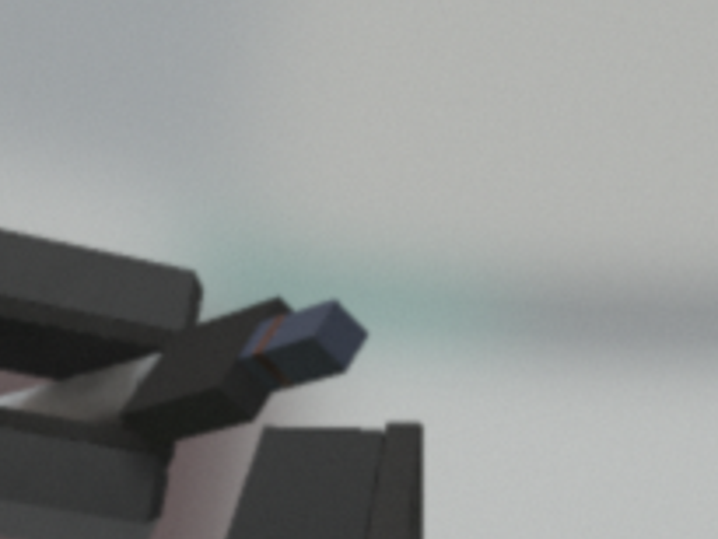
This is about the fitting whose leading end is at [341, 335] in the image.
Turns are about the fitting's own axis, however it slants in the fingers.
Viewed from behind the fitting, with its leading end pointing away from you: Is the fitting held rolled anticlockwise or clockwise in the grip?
anticlockwise
